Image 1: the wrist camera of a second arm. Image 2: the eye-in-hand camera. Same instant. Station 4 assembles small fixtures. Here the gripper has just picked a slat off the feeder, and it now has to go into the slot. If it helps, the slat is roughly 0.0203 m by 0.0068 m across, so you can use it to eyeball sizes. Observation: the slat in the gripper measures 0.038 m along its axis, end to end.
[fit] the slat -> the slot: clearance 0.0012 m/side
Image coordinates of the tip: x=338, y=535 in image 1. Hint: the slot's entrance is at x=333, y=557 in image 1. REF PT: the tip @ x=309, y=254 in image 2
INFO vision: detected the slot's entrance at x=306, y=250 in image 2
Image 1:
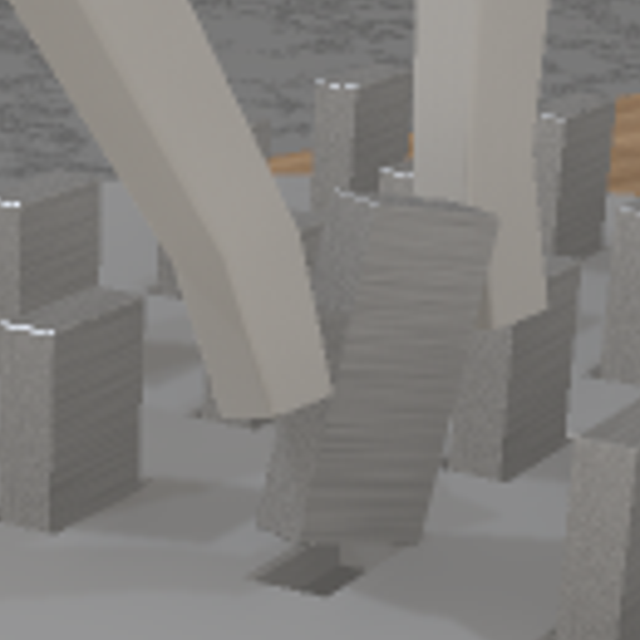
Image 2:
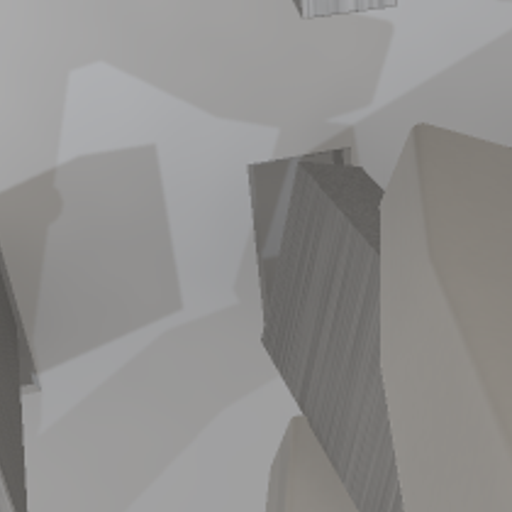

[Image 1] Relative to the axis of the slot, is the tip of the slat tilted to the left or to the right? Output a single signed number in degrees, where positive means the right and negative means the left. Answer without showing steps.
-10
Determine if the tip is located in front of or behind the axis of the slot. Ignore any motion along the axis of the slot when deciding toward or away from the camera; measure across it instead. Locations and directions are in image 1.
behind
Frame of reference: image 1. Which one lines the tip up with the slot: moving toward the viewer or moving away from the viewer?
toward
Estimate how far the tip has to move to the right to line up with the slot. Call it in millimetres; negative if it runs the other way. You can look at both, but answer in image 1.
-0.4
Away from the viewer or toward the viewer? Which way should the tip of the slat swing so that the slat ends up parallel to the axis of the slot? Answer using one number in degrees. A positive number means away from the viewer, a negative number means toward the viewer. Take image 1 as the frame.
7
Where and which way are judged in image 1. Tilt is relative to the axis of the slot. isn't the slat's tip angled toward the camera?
yes
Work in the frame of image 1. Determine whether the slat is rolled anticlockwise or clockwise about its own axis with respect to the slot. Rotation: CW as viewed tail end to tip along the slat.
clockwise
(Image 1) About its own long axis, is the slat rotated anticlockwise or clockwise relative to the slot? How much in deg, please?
clockwise, 18°
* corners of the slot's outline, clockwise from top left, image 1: x=249, y=577, x=342, y=522, x=413, y=537, x=323, y=594
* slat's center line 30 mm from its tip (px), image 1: x=401, y=272
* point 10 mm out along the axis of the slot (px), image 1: x=338, y=472
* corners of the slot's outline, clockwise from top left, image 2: x=254, y=169, x=344, y=153, x=351, y=321, x=271, y=338
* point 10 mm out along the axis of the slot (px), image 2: x=329, y=310
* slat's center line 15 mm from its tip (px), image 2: x=361, y=324
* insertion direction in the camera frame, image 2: [-0.31, -0.59, 0.74]
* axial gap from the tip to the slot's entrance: 2.2 mm
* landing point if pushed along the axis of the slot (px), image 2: x=304, y=241
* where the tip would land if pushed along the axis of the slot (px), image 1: x=337, y=554
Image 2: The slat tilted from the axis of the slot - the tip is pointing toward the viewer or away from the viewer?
away
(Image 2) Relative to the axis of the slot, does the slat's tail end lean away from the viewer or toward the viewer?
toward
